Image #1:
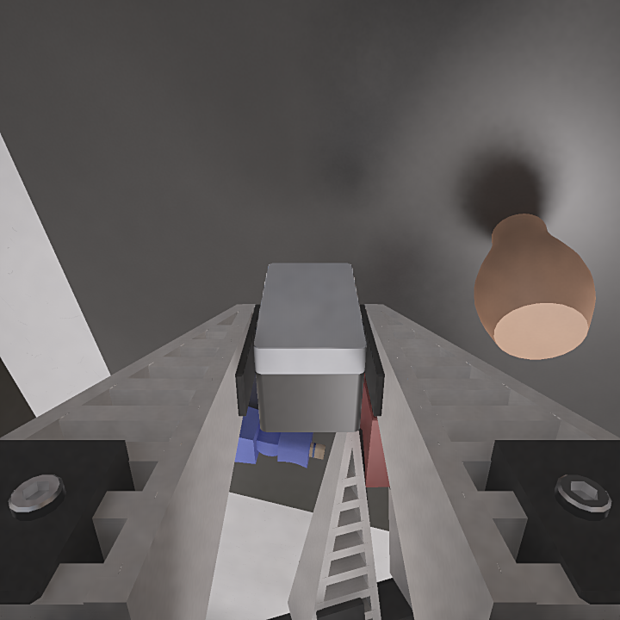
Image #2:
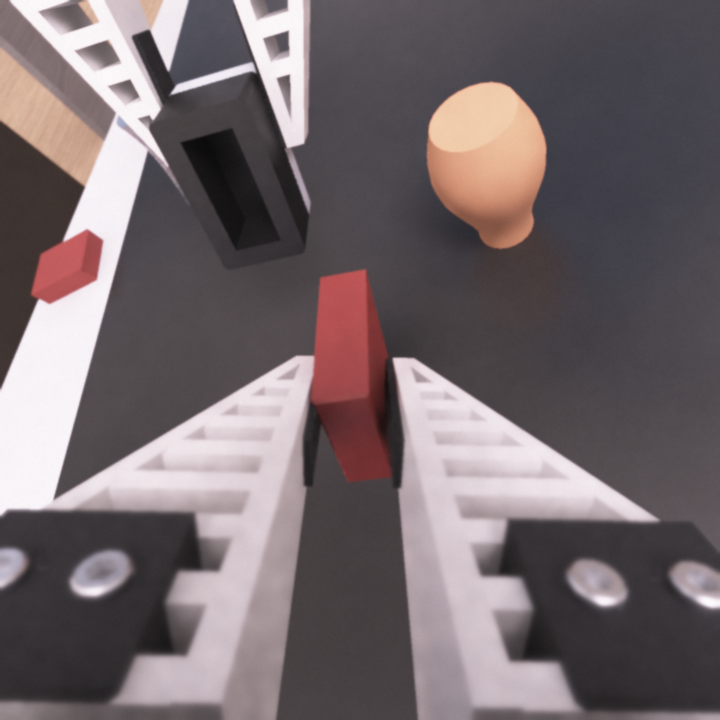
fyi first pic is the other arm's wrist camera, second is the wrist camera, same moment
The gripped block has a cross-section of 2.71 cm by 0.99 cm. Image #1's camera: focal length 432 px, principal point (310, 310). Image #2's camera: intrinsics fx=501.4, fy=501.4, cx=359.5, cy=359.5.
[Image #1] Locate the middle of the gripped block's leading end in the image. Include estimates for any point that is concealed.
(380, 390)
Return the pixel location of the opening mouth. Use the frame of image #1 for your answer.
(309, 375)
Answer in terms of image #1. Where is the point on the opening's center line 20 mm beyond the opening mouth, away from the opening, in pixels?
(309, 427)
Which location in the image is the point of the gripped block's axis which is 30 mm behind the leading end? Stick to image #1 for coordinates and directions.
(373, 449)
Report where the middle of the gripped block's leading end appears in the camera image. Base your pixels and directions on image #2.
(356, 318)
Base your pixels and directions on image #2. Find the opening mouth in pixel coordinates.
(234, 195)
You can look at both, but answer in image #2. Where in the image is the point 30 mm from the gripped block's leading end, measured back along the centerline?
(357, 424)
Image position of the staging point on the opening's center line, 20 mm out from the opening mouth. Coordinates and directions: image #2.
(219, 241)
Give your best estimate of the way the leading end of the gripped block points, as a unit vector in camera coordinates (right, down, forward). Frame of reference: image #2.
[-0.01, -0.73, 0.69]
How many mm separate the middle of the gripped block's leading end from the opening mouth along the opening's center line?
26 mm
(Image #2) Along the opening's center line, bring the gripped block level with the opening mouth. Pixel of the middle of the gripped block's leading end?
(356, 252)
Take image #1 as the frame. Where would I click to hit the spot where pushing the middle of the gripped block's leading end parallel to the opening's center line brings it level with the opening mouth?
(387, 327)
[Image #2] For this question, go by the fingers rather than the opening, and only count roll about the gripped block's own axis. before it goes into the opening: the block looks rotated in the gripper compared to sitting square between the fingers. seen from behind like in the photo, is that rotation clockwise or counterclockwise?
counterclockwise
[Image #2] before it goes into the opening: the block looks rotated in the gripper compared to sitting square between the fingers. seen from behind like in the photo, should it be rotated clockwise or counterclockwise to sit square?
clockwise
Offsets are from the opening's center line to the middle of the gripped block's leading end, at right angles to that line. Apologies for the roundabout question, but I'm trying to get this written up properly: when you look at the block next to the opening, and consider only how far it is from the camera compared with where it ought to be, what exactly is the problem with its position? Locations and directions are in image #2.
It's too far from the camera
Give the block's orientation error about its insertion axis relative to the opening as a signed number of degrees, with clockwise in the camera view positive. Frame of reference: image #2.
2°
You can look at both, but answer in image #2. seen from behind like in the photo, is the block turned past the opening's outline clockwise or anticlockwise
clockwise
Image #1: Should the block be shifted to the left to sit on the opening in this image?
Yes
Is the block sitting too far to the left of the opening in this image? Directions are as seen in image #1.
No
